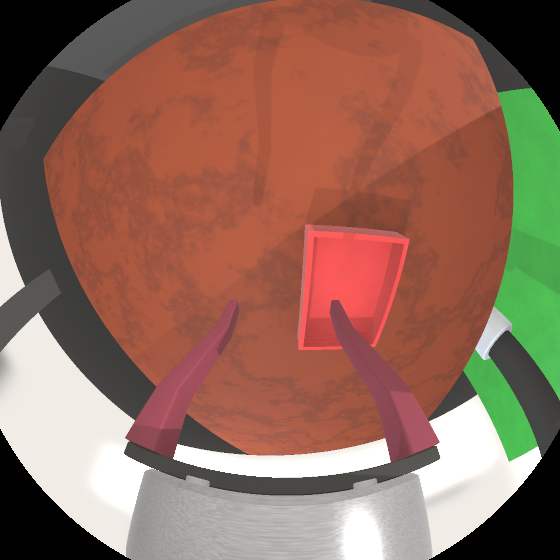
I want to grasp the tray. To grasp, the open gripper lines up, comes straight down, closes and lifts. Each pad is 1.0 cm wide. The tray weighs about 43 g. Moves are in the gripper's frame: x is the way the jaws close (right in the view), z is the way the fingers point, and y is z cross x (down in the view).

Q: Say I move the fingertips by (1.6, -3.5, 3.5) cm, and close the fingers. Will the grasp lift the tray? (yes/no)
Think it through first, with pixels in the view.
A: Open fingertips: (266, 234) and (346, 236)
Their height above the table: 1.0 cm
Way in: a finger hits the tray at (352, 233).
Answer: no

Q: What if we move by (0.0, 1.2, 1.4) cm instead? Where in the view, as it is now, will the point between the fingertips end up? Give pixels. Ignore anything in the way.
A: (284, 310)

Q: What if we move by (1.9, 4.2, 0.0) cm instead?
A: (309, 353)

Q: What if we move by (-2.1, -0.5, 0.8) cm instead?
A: (251, 293)

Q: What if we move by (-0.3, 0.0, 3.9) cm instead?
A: (280, 277)
